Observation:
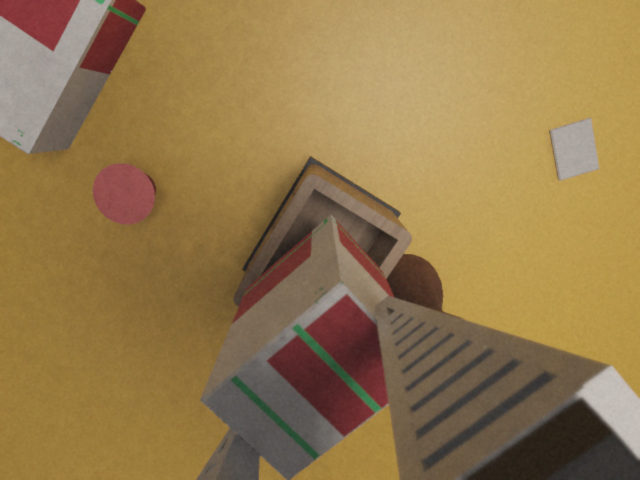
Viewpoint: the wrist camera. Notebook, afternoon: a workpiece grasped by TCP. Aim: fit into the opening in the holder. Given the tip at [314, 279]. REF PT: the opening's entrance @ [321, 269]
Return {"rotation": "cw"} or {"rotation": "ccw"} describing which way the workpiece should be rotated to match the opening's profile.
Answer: {"rotation": "ccw"}

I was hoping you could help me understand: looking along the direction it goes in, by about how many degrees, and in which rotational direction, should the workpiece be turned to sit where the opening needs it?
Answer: 16.5° counterclockwise

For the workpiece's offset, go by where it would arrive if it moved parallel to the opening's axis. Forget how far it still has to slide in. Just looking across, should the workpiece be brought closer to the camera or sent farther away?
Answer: closer
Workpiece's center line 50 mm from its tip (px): [313, 337]
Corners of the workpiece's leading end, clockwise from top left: [249, 287], [330, 216], [380, 271], [299, 338]
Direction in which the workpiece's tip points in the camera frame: [0.00, -0.24, 0.97]
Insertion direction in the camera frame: [0.00, -0.24, 0.97]
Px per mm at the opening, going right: 2.5
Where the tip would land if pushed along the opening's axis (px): [314, 278]
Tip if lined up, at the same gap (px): [321, 270]
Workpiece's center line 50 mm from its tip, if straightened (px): [313, 337]
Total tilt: 0.0°
